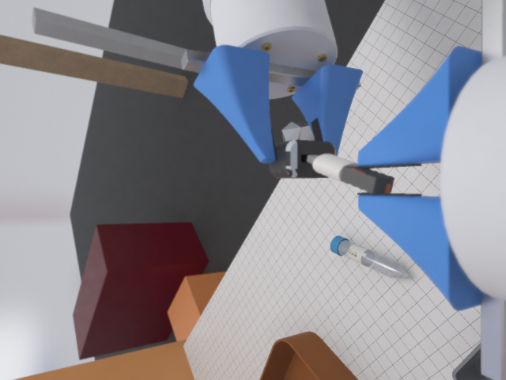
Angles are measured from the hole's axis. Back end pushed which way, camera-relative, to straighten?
Away from the camera.

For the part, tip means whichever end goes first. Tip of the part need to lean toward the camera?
Yes

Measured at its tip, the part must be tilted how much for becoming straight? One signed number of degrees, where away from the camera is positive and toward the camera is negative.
-2.0°

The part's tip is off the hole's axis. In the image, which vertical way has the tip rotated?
Up

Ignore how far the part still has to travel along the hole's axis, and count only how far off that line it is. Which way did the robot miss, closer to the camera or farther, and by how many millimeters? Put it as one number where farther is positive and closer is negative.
+1.7 mm

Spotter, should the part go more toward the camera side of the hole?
Yes
